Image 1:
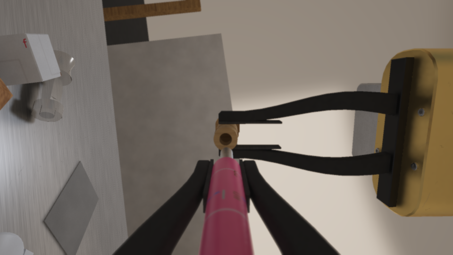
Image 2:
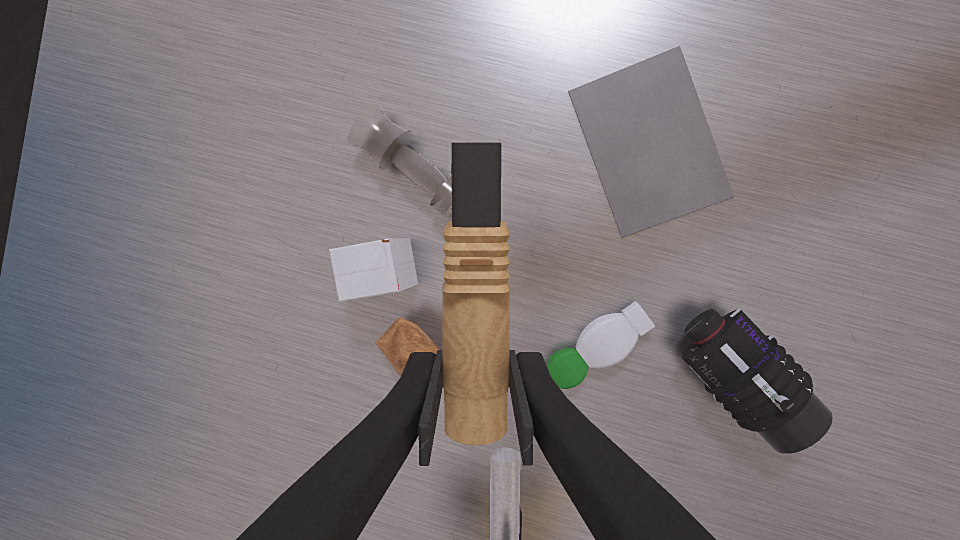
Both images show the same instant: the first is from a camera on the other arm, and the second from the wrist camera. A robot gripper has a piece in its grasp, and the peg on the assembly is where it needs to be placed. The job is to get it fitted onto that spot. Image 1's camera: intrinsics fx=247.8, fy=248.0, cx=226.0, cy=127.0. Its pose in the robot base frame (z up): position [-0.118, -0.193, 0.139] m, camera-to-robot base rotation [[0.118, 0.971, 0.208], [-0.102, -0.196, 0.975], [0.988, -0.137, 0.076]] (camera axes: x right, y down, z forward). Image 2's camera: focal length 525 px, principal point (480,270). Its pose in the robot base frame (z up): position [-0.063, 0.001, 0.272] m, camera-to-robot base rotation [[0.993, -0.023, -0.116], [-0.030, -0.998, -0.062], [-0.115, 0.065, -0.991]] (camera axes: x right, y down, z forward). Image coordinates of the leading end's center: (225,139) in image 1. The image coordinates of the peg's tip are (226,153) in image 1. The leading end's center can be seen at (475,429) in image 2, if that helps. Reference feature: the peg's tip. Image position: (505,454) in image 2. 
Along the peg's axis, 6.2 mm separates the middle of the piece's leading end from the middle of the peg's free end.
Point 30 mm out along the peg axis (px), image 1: (226,141)
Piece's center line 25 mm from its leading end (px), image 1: (226,131)
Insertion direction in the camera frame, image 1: [0.00, 0.17, -0.99]
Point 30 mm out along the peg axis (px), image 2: (506,334)
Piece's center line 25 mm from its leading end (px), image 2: (476,329)
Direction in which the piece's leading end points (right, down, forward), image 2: [0.00, 0.98, 0.19]
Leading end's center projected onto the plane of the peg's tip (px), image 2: (475,453)
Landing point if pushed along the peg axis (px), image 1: (225,141)
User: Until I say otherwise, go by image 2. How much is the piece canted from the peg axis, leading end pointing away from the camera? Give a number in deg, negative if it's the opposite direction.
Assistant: 2
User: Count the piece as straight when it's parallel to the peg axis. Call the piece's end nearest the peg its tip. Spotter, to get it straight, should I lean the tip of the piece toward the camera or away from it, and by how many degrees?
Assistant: Toward the camera, 2°
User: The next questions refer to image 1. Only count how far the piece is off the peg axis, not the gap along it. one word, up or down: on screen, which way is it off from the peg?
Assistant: up
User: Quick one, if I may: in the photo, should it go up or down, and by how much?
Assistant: Down, 7.1 mm
